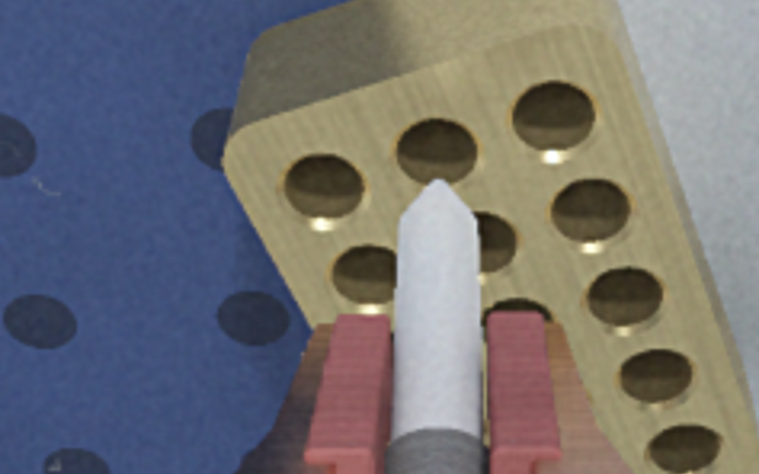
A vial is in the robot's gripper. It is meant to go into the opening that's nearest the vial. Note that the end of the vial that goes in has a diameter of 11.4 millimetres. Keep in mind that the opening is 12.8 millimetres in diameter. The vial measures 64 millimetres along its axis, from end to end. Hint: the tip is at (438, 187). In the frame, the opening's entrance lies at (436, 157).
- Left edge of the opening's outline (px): (395, 156)
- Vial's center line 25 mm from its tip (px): (438, 295)
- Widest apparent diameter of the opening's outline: 82 px
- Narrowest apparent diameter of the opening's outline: 68 px
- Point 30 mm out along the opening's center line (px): (434, 280)
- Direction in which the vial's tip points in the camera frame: [-0.01, -0.56, 0.83]
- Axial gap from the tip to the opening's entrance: 8 mm
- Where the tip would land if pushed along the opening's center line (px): (438, 157)
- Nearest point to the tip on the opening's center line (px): (436, 187)
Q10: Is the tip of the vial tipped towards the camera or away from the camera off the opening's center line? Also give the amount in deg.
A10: 0.2° towards
